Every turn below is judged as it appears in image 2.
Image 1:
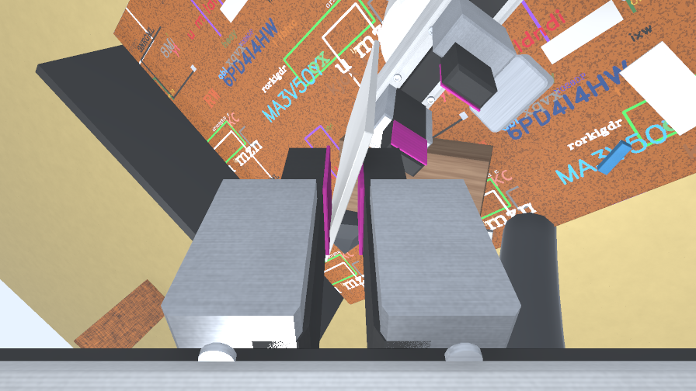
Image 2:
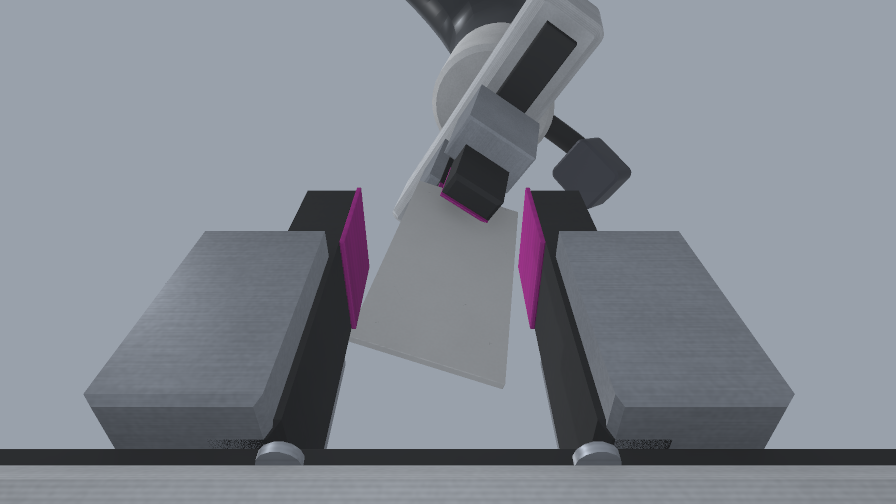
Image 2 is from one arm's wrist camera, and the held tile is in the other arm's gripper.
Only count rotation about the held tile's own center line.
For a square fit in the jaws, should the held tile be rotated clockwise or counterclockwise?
Clockwise

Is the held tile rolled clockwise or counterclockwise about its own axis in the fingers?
Counterclockwise
